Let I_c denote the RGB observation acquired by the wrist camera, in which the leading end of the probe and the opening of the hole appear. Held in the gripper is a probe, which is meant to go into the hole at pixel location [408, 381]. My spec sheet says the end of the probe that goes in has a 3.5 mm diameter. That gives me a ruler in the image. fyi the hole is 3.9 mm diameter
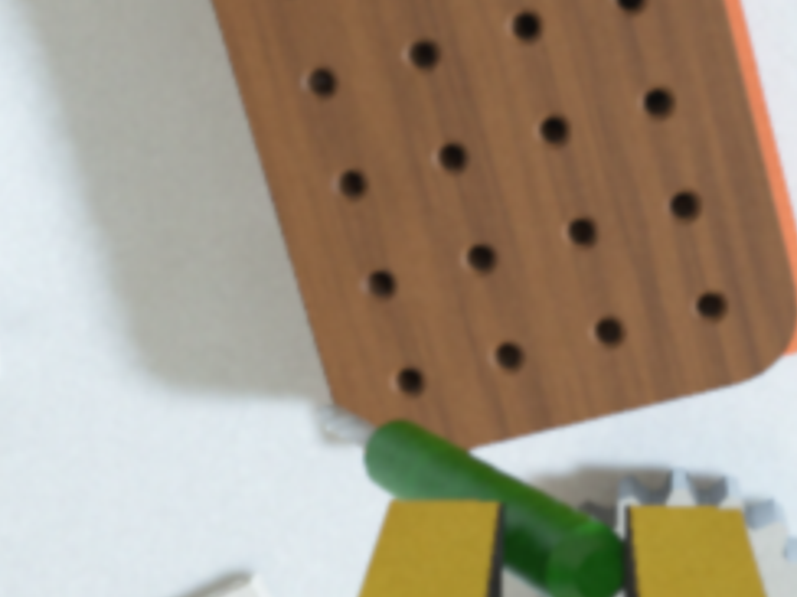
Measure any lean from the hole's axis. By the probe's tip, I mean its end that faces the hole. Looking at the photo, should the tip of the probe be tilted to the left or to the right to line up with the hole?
To the right.

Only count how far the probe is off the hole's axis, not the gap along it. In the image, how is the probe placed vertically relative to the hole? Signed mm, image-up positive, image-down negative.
-1.3 mm

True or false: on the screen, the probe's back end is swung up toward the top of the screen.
True

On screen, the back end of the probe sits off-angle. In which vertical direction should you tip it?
Down

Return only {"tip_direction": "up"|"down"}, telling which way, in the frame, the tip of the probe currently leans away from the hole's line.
{"tip_direction": "down"}

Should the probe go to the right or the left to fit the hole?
It should go to the right.

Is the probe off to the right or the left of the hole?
It's off to the left.

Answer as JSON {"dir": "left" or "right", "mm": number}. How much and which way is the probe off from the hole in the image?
{"dir": "left", "mm": 10.9}
